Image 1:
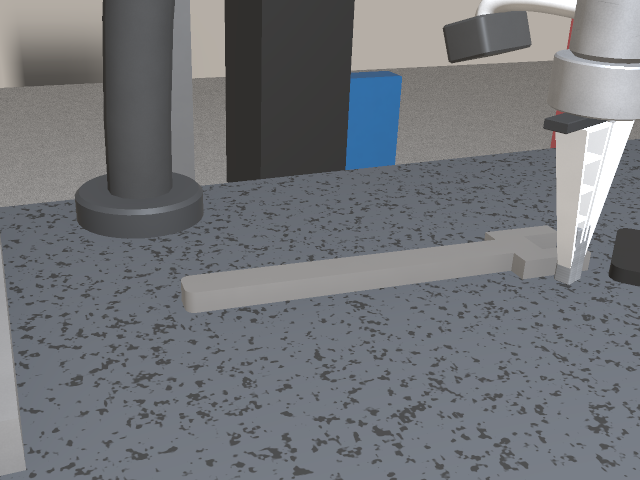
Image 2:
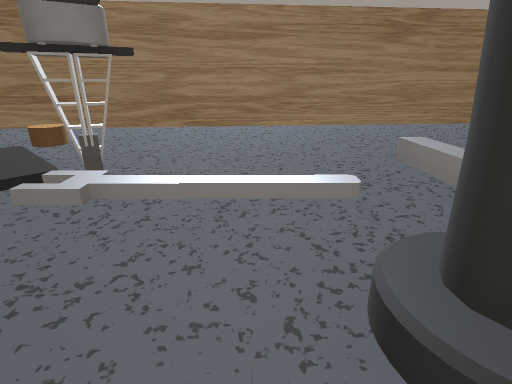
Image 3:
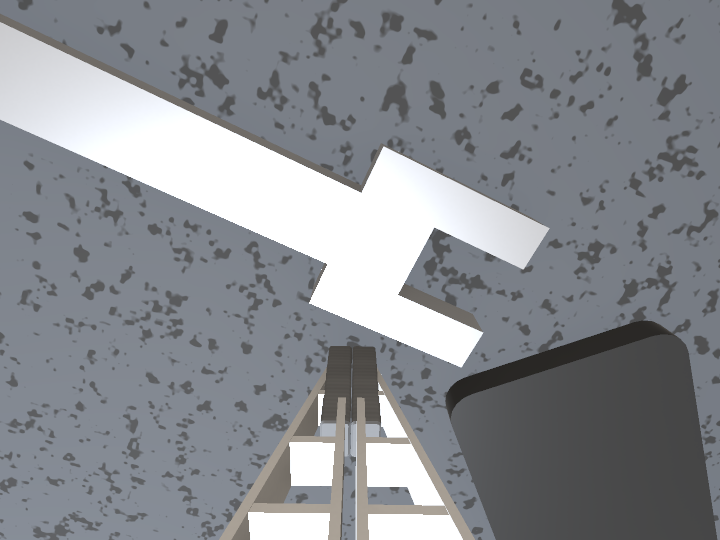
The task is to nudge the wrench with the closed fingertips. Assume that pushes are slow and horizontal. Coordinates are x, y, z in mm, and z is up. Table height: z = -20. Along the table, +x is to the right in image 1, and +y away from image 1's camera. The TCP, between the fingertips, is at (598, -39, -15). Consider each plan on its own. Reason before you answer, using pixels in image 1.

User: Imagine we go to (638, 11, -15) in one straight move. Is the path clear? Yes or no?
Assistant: Path of the gripper's tip: (567, 279) to (603, 248)
Height above the table: 5 mm to 5 mm
After 15 mm, a finger hits the wrench at (576, 254).
Answer: No

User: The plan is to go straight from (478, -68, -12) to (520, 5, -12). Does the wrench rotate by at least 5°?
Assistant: Center of mass: (409, 266)
Path: (377, 289) to (431, 241)
Looking along the push, its line passes 2 mm left of the center of mass.
That leaves almost no lever to turn it.
Answer: No.
